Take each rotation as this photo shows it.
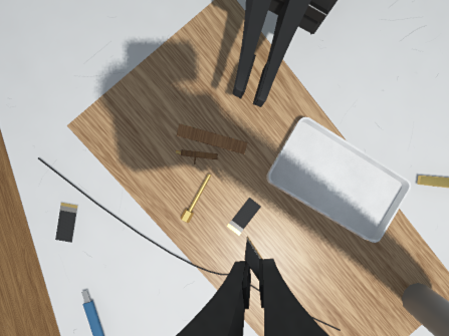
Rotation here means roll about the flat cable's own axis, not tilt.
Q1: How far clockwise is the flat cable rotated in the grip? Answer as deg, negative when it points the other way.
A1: -27
